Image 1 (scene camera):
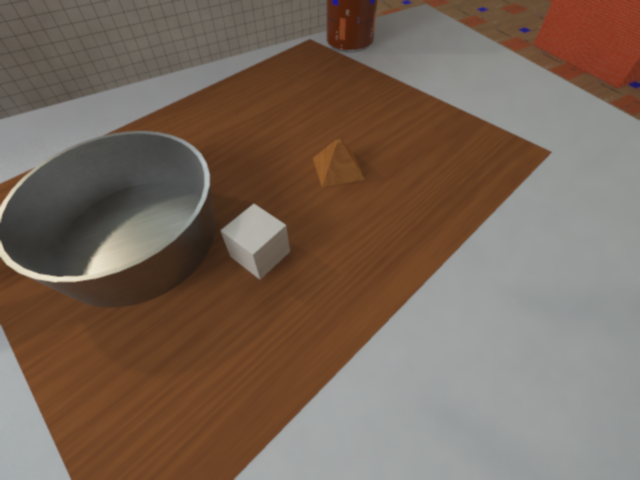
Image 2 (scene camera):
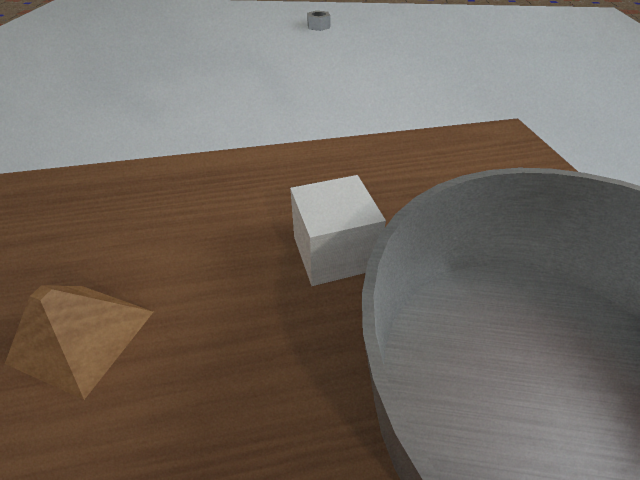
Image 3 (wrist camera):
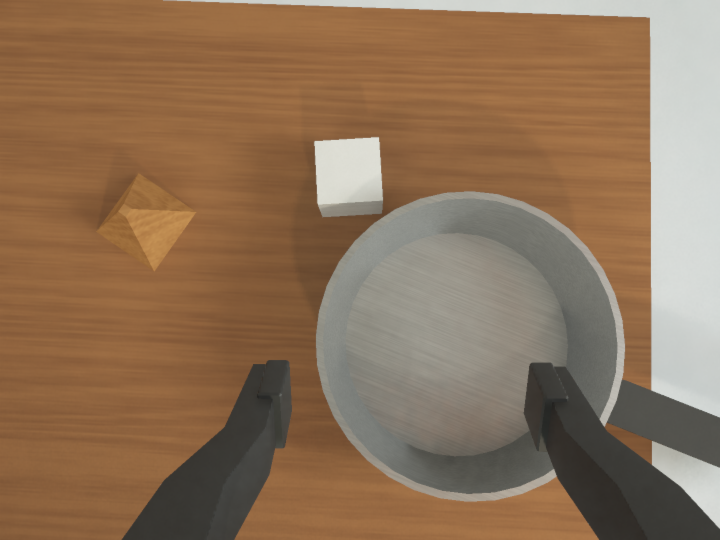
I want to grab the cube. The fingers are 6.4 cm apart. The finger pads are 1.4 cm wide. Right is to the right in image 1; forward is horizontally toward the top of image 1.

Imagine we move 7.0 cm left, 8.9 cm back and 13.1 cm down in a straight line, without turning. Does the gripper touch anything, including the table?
No
